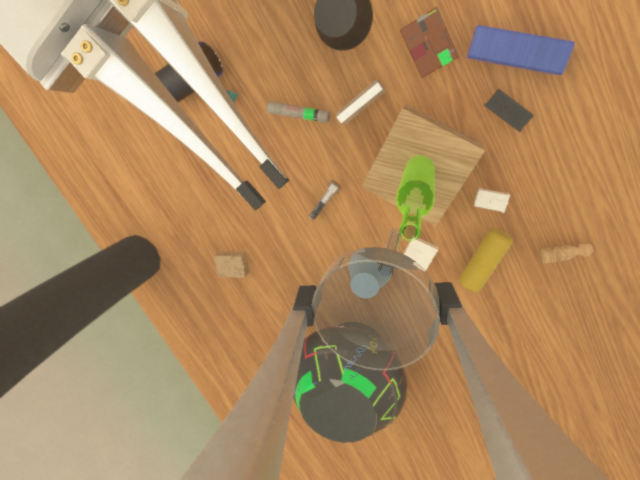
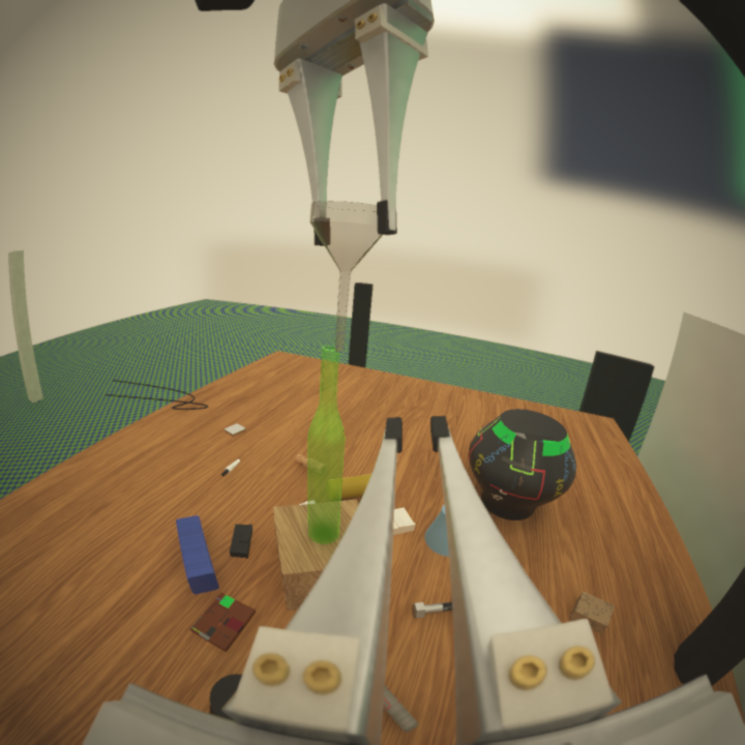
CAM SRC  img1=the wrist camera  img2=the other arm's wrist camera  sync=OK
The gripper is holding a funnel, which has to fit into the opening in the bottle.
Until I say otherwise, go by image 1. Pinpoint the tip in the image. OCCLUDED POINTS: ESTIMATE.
(395, 232)
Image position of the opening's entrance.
(409, 232)
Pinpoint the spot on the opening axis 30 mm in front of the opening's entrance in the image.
(405, 256)
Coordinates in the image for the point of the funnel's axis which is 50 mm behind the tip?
(383, 277)
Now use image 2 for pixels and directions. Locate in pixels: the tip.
(339, 350)
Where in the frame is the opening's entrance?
(330, 347)
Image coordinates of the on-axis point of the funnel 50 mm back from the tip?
(346, 261)
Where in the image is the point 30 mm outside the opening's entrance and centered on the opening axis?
(334, 296)
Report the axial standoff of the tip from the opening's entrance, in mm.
0.2 mm
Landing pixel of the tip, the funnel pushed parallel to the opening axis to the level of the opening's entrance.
(339, 350)
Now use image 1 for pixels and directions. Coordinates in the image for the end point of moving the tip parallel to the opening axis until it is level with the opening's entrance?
(395, 232)
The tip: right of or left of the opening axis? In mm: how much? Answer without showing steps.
Left, 6.8 mm
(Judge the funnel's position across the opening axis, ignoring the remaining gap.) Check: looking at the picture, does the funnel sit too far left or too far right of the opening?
Too far left
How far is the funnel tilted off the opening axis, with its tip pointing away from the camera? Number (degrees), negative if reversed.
0
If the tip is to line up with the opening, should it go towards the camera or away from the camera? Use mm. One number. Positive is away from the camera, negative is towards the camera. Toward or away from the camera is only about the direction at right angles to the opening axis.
-1.7
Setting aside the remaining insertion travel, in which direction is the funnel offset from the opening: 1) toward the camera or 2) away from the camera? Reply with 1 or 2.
2
